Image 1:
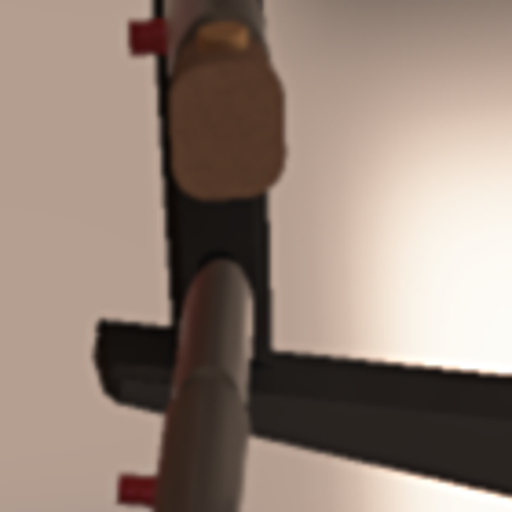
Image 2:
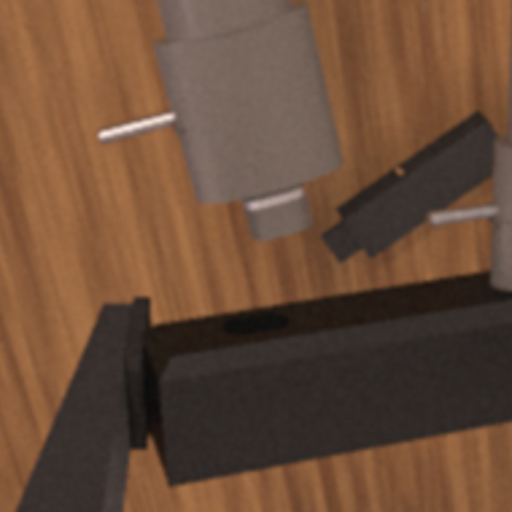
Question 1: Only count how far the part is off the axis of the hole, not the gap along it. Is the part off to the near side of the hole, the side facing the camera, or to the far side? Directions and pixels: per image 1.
near
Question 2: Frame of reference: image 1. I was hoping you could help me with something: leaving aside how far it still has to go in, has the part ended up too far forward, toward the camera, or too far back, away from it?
forward
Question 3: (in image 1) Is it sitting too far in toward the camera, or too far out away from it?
Too far in toward the camera
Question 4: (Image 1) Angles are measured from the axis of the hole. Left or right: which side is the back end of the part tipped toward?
Left
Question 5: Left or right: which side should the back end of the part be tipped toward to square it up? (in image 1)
Right
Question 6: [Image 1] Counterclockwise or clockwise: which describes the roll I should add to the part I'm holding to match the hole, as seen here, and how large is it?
Counterclockwise, 7.2°.
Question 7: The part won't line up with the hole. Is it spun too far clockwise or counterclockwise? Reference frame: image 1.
It's spun 7.2° too far clockwise.
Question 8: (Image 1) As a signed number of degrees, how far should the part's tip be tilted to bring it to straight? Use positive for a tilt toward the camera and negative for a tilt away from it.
-9.7°
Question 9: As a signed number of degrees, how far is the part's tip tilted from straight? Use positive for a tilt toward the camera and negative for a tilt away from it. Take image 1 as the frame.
+9.7°
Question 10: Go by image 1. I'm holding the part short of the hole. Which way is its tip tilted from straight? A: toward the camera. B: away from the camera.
A
